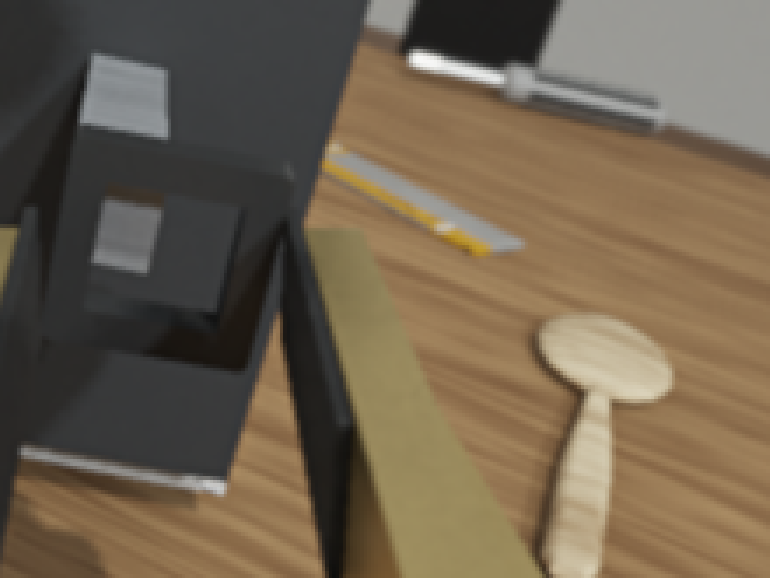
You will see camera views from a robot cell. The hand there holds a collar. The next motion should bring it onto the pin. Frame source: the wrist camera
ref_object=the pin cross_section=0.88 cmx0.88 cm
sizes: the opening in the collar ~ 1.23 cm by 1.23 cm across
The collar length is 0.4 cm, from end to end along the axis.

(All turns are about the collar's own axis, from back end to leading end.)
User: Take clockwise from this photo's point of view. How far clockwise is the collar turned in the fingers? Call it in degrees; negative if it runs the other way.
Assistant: 11

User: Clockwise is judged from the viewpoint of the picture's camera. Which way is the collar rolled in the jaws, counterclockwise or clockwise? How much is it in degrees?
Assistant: Clockwise, 11°

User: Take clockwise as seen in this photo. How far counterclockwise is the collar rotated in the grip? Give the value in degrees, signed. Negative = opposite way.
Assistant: -11

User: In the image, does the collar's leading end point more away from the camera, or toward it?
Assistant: Away

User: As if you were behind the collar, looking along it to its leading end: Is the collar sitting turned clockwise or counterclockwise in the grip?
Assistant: Clockwise
